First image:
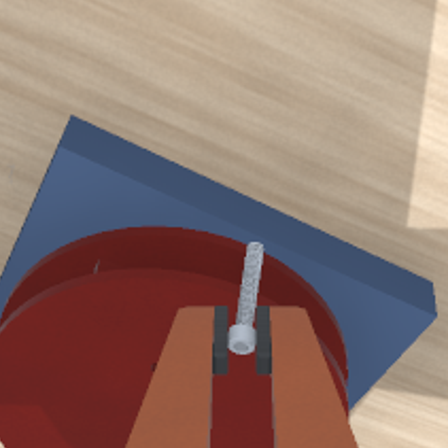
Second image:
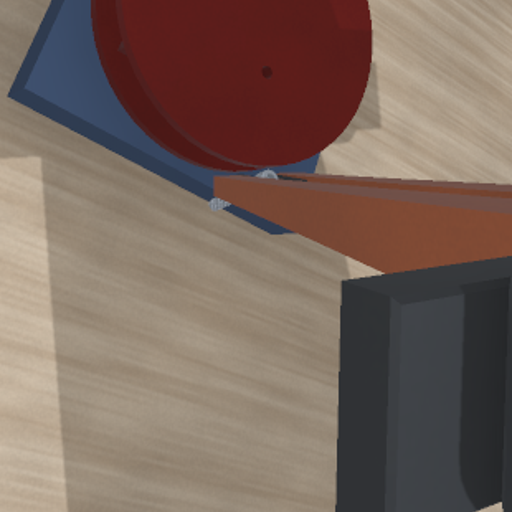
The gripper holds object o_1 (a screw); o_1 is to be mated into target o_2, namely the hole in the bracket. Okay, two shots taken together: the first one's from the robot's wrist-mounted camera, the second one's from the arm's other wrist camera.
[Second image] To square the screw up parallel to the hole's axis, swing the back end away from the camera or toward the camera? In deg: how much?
Hard to tell from this view: probably between 26.0° toward and 4.0° away. I'd look again from closer, or from another side.

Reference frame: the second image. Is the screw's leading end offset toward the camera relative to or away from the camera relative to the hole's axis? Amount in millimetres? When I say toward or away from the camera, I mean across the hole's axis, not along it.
toward, 24.7 mm

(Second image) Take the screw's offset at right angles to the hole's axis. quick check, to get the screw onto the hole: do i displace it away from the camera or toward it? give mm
away from the camera, 24.7 mm

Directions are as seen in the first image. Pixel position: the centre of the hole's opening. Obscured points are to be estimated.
(158, 368)

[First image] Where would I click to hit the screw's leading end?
(255, 247)

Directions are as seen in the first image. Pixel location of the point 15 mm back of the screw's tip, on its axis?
(245, 315)

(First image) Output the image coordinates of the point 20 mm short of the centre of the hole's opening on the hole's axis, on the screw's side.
(145, 444)

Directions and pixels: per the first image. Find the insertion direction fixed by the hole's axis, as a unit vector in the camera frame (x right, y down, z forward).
[0.06, -0.70, 0.71]

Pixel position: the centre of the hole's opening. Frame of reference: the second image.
(266, 72)

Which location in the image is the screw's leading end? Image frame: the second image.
(213, 205)

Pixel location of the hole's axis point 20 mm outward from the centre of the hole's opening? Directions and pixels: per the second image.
(318, 55)

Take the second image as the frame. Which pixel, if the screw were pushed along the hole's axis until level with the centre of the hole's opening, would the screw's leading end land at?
(212, 205)

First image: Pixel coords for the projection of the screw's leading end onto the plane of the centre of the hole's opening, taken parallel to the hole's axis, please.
(255, 245)

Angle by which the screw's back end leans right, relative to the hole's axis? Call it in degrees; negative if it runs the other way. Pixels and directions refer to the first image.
-2.1
